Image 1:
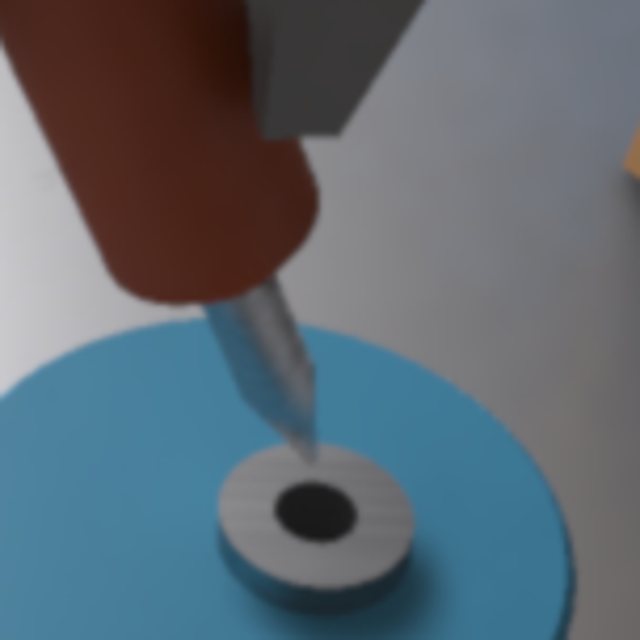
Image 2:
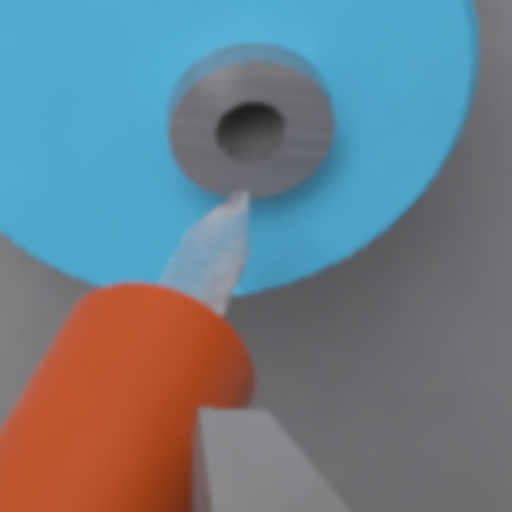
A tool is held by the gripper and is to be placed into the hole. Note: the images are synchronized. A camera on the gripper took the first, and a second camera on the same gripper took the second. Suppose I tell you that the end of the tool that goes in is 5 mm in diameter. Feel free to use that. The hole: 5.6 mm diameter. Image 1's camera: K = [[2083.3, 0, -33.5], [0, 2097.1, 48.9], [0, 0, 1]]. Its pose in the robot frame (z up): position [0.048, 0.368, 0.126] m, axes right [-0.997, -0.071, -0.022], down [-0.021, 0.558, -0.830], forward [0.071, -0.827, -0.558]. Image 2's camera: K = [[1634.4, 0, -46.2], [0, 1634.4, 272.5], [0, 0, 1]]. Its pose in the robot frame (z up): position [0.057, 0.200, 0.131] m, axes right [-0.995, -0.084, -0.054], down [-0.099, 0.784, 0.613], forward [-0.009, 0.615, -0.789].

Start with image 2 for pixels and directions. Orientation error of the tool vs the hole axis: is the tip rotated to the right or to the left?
right
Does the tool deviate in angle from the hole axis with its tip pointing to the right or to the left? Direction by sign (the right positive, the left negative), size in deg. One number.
20.2
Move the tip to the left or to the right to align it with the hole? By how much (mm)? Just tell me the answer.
right, 1.3 mm
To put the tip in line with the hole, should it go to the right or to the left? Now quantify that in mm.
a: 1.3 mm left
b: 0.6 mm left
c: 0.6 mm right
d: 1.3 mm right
d
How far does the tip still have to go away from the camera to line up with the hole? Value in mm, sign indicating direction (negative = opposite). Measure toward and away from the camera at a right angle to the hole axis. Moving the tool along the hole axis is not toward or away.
-1.3
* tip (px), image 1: x=311, y=459
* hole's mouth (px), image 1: x=315, y=512
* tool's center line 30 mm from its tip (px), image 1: x=161, y=110
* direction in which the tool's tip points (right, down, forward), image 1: [0.37, 0.76, 0.53]
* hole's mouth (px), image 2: x=251, y=132
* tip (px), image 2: x=243, y=194
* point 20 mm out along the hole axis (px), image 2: x=277, y=290
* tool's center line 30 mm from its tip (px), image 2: x=113, y=450
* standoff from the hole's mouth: 6.4 mm
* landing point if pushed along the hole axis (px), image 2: x=236, y=148
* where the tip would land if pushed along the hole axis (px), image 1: x=304, y=529
